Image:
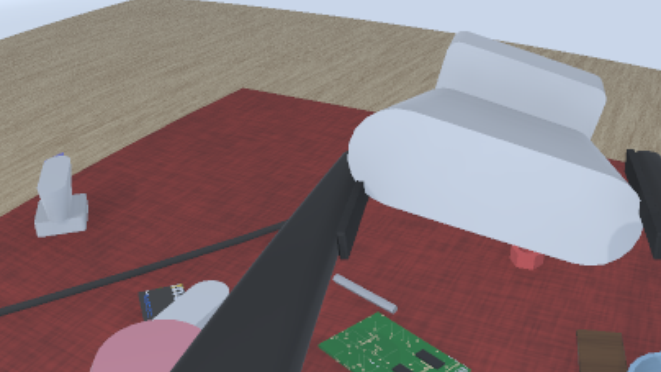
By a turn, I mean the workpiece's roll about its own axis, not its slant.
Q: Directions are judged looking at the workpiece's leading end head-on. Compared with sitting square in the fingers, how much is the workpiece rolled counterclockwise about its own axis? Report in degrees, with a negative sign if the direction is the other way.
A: 18

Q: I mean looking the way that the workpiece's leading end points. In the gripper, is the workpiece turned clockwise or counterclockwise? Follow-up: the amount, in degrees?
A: 18° clockwise

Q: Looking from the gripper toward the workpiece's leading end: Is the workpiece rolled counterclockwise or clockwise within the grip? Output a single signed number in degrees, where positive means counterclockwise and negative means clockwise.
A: -18
